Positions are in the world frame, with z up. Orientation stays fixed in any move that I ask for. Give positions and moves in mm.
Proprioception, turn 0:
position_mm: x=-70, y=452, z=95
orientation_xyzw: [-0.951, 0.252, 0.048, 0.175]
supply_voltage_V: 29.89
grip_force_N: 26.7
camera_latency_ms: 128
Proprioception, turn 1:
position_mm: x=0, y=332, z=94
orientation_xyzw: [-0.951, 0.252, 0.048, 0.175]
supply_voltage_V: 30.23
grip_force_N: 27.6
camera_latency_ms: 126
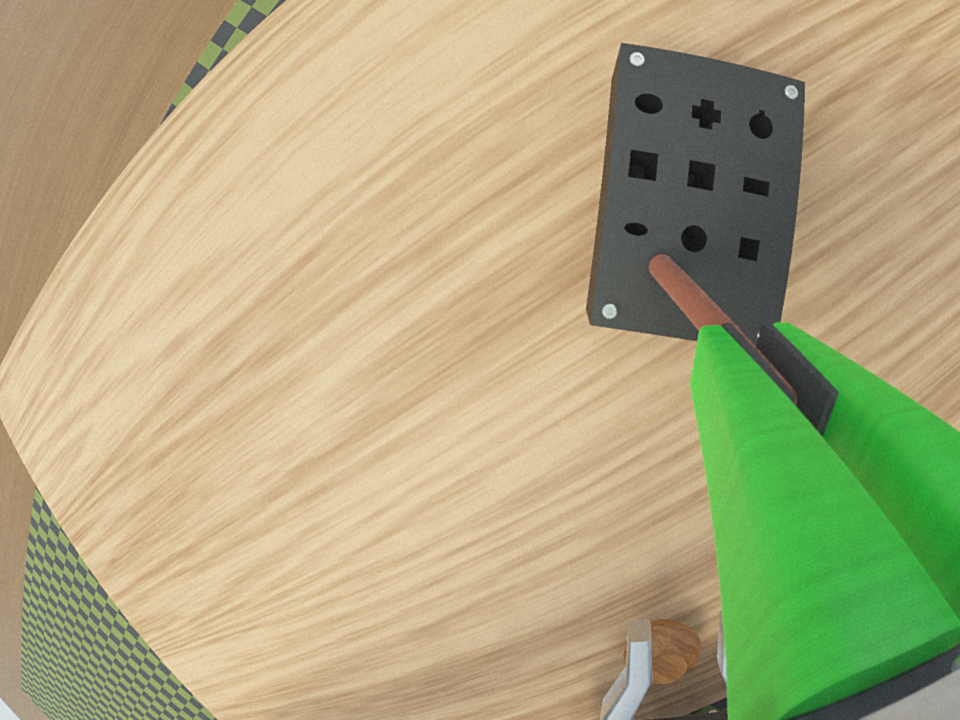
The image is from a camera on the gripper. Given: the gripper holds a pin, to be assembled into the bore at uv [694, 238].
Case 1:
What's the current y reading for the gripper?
332

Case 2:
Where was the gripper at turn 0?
x=-70, y=452, z=95

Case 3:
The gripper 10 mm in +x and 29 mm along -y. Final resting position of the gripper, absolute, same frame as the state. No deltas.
x=10, y=303, z=94
